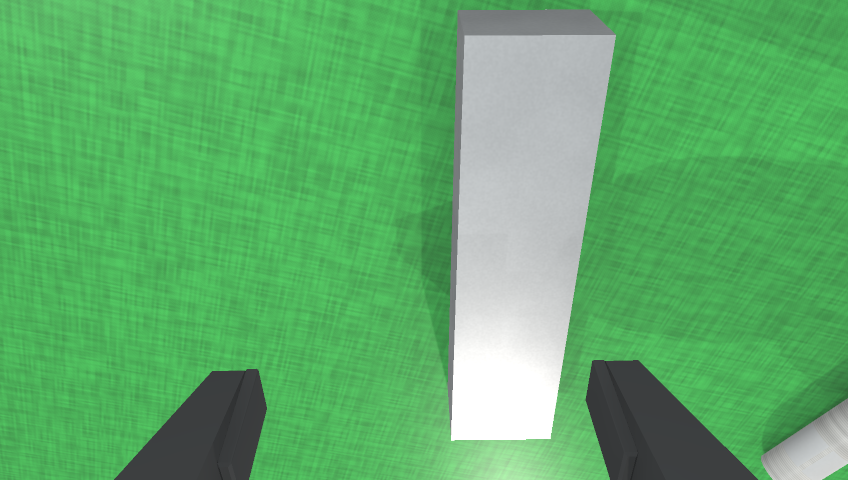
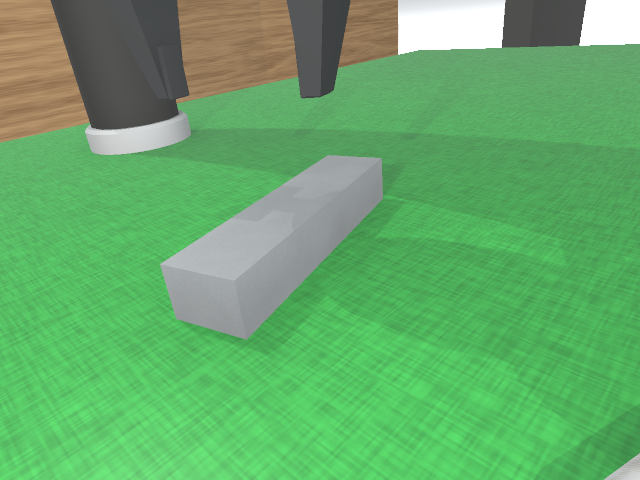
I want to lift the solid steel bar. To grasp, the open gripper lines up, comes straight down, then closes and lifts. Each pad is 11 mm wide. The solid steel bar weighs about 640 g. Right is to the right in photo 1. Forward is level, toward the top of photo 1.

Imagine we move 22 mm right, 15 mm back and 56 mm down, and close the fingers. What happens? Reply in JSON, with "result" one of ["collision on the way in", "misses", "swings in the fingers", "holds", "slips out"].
{"result": "holds"}

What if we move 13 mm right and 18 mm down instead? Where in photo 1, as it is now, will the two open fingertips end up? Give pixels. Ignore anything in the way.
(337, 327) and (626, 319)

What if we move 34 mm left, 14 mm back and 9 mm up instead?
(88, 475) and (414, 466)
